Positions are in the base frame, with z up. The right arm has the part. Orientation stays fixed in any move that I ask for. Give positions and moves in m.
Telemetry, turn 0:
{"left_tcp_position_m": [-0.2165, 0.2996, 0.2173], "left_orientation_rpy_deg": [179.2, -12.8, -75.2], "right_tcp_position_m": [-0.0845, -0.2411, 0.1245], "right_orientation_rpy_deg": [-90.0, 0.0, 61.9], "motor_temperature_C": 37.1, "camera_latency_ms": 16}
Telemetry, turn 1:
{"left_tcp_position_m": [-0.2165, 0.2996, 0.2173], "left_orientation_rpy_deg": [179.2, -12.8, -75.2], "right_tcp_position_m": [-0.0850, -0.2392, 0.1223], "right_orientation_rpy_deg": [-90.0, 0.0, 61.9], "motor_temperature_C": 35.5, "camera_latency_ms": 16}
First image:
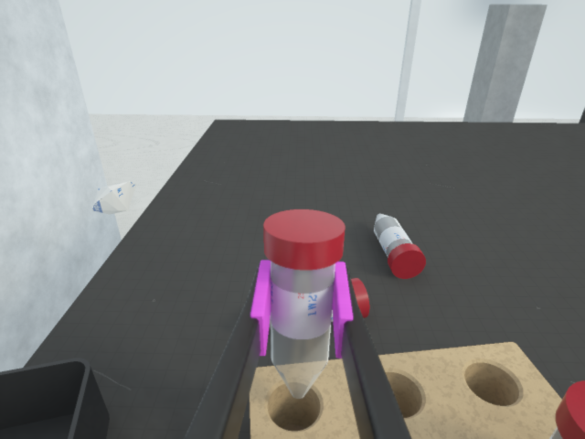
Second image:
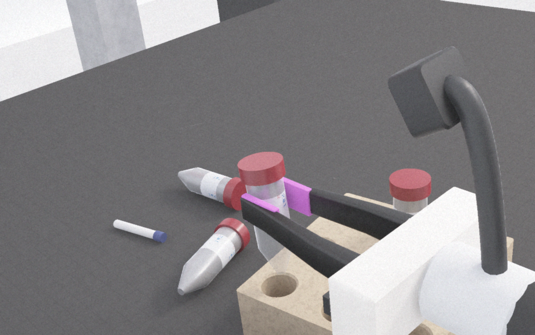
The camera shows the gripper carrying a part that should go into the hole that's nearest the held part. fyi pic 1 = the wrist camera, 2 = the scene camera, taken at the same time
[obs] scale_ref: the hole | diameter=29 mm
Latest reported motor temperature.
35.5 C
